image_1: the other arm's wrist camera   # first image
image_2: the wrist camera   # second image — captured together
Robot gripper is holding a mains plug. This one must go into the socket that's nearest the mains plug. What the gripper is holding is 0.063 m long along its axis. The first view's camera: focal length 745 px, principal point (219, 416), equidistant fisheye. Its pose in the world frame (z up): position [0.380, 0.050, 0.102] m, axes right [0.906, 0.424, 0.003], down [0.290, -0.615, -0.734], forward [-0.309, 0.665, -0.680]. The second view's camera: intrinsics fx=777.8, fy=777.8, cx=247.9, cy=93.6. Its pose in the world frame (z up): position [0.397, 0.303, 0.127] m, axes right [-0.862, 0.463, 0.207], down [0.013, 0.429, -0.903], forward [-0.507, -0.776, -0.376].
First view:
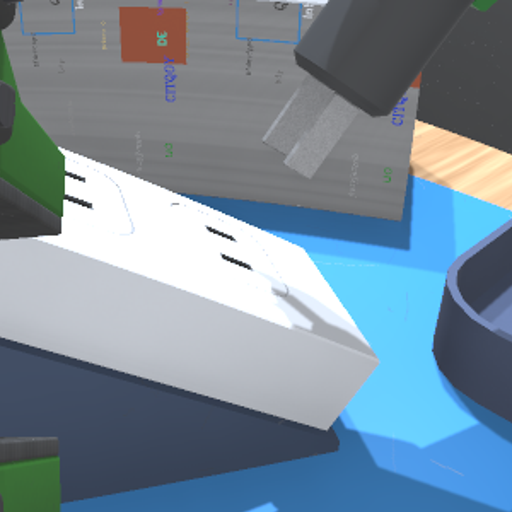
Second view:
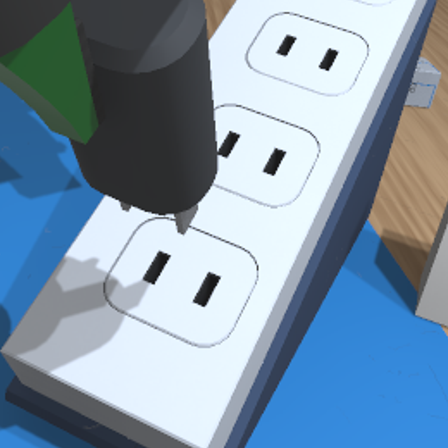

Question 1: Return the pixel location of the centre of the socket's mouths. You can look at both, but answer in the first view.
(228, 247)

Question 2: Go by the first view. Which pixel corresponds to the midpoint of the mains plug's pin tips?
(284, 160)

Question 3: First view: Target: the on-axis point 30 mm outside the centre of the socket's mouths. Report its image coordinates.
(302, 131)

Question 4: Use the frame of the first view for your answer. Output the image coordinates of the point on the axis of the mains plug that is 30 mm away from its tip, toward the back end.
(370, 40)

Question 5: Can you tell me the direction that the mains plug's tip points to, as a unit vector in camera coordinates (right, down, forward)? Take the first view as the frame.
[-0.54, 0.72, 0.44]

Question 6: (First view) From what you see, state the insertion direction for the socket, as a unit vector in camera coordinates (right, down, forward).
[-0.50, 0.72, 0.49]

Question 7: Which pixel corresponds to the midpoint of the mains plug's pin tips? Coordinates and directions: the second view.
(160, 210)

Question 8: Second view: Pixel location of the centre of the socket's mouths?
(181, 278)

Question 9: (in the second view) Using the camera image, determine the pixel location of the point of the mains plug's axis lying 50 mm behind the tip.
(125, 58)

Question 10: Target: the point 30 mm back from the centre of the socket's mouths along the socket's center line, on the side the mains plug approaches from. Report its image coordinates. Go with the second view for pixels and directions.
(169, 208)

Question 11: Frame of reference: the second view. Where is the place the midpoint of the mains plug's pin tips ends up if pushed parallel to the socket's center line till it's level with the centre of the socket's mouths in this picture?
(170, 264)

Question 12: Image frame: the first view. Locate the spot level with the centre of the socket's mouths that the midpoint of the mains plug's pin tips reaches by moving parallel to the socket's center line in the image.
(225, 253)

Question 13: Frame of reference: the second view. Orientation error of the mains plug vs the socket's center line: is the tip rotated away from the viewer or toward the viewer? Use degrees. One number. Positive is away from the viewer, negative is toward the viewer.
4

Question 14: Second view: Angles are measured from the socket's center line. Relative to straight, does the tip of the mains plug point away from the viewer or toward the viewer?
away

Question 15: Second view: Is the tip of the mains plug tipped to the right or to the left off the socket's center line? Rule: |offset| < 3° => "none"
none

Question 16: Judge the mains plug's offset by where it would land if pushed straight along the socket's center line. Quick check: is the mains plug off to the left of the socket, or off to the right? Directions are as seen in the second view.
It's off to the left.

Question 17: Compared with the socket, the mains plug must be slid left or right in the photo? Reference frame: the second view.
Right

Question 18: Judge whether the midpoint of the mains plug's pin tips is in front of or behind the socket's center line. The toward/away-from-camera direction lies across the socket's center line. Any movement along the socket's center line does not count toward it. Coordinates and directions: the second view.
behind

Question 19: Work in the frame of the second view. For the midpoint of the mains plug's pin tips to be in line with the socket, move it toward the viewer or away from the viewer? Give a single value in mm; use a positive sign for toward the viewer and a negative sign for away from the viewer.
4.0

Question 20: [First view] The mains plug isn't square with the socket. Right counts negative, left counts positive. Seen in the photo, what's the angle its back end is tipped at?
-2°

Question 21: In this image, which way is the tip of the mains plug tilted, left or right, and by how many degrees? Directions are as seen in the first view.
Left, 2 degrees
